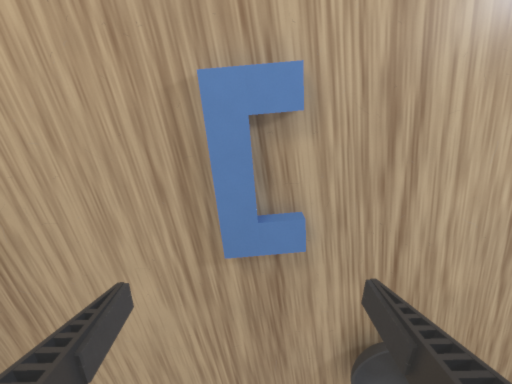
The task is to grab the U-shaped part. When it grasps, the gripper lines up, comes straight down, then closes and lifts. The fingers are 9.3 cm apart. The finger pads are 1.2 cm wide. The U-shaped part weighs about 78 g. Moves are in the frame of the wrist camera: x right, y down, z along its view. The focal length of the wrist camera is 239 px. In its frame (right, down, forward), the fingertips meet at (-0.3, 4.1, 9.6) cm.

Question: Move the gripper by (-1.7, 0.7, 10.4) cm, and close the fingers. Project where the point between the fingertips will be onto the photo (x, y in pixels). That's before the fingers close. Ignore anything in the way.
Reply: (232, 248)

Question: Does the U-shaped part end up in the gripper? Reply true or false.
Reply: false

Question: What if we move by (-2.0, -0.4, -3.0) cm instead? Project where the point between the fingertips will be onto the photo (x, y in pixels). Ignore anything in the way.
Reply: (172, 325)

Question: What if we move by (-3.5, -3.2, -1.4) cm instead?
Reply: (145, 217)
